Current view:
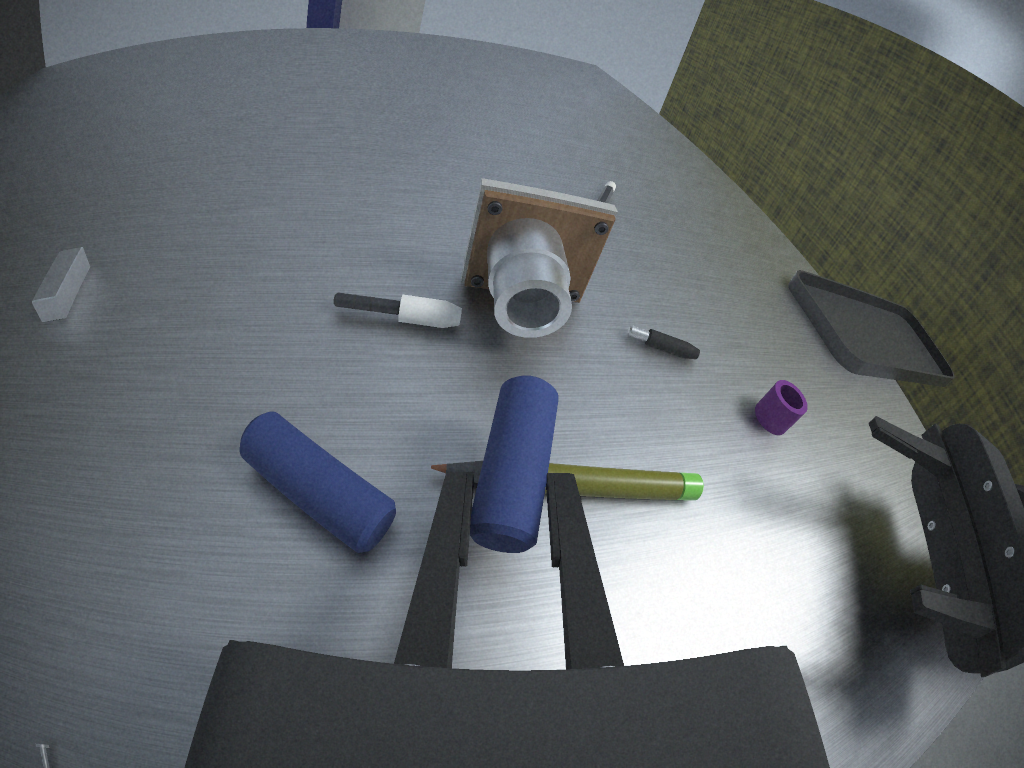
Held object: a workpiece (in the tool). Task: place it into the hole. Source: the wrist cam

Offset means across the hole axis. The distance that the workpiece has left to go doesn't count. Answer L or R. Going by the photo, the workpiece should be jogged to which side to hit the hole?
R
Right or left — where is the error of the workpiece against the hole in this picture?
Left
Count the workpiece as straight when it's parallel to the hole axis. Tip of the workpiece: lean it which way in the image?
Left
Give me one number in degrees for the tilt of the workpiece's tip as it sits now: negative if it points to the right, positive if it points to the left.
-13°
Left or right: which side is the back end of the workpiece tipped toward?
Left
